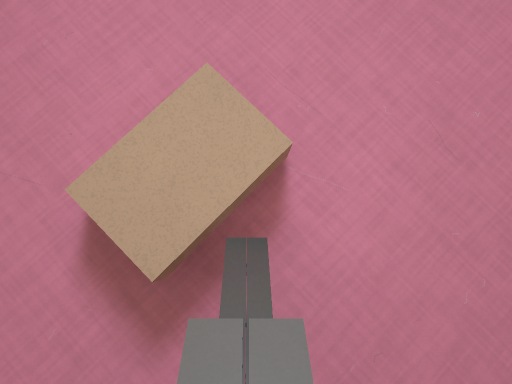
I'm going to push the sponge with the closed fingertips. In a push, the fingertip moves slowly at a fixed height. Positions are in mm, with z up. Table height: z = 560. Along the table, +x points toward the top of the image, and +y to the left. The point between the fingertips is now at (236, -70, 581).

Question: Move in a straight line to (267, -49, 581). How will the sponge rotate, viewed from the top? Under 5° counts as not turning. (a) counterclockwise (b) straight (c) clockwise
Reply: b

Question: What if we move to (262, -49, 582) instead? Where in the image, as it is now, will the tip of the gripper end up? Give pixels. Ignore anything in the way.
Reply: (207, 201)

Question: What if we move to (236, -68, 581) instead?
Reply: (242, 252)
